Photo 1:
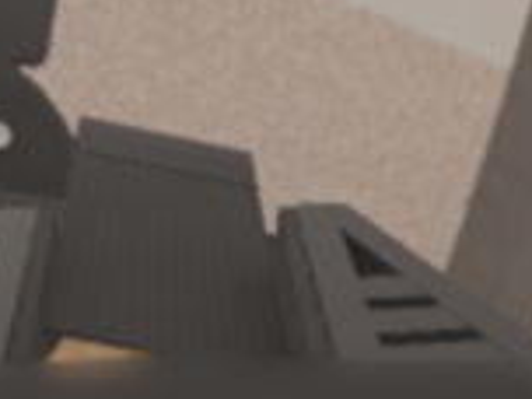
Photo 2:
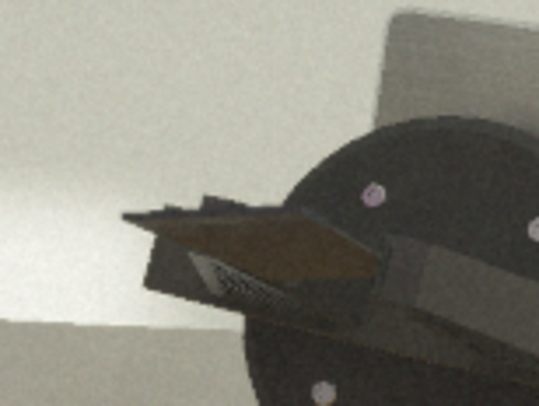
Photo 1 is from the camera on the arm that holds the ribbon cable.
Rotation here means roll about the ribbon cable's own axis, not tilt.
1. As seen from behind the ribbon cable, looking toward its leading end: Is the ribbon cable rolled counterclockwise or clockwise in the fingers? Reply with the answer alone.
Clockwise
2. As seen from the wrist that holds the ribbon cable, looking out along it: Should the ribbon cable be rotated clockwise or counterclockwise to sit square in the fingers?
Counterclockwise
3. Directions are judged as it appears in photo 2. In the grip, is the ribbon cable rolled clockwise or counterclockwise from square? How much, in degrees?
Counterclockwise, 14°
